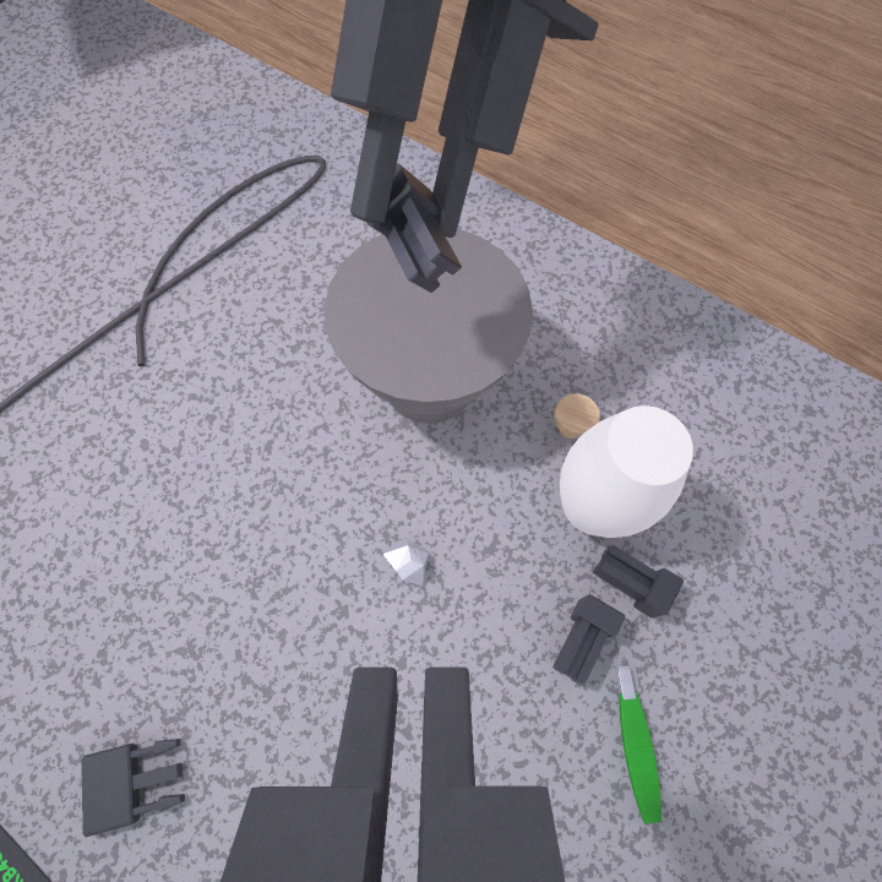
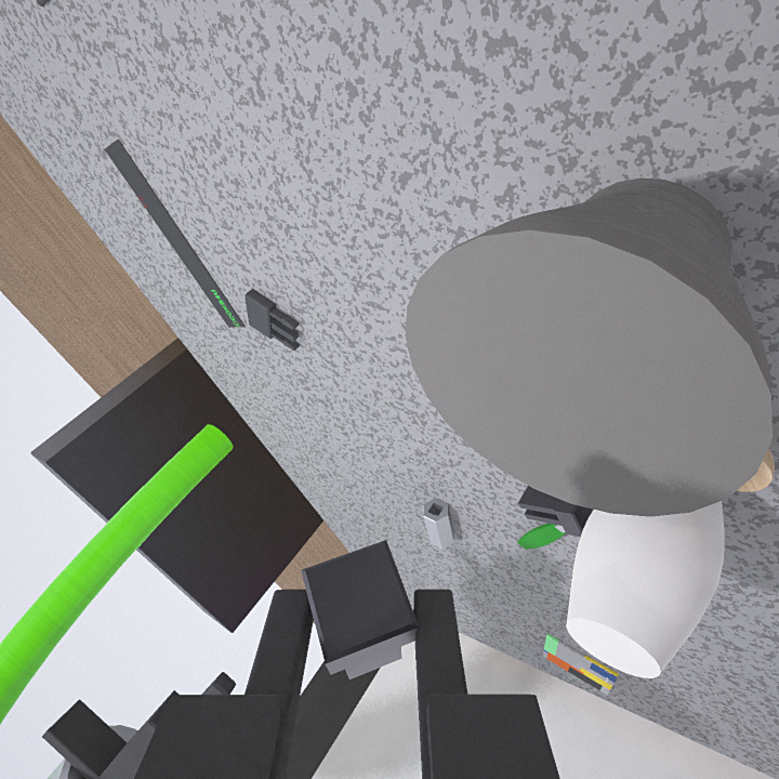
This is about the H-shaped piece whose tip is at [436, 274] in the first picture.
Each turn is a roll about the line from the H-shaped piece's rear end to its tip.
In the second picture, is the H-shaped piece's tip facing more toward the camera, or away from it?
Away
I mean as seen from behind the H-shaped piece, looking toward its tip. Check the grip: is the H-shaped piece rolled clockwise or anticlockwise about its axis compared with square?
Anticlockwise
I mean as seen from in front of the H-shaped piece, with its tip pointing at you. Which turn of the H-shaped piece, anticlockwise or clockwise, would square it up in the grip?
Anticlockwise
